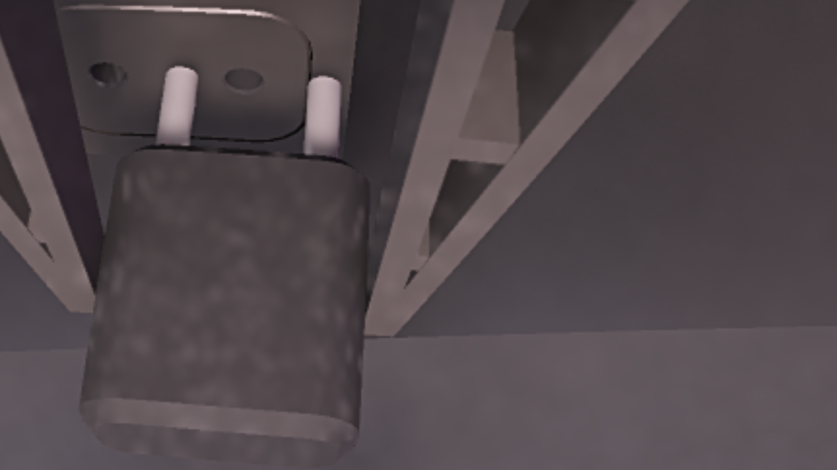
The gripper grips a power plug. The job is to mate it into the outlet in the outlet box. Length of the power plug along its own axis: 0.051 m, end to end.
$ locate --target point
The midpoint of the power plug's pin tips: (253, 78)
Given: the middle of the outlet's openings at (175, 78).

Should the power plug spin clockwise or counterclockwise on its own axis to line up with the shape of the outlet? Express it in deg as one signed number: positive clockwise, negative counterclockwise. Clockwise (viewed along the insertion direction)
-1

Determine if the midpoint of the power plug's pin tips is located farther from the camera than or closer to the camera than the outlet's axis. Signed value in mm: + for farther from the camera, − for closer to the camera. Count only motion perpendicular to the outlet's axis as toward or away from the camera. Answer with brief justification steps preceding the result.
Tip at (253, 78), outlet at (175, 78)
Gap along the axis ≈ 2.8 mm
Pushed straight in, it lands at (255, 61)
Its miss has a component of 25.8 px closer to the camera
Scale that way ≈ 4.4 px/mm
Offset = 25.8 / 4.4 = 5.9 mm
=> -5.9

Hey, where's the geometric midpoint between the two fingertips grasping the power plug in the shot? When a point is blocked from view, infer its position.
(233, 295)

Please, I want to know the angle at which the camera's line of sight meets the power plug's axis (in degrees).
54

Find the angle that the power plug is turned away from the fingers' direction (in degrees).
90

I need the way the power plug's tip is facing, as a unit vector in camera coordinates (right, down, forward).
[0.09, -0.94, 0.34]

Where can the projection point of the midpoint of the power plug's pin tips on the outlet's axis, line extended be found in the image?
(172, 94)
